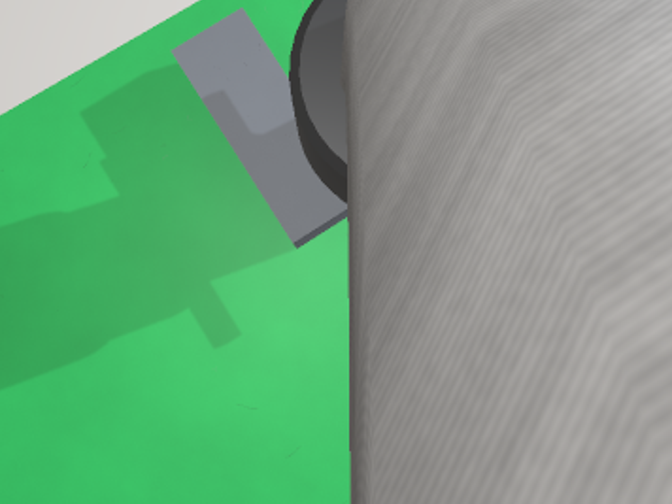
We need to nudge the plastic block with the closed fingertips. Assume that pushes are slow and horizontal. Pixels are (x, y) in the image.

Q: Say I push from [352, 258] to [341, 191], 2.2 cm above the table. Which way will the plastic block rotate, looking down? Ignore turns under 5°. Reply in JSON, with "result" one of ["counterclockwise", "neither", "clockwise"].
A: {"result": "counterclockwise"}
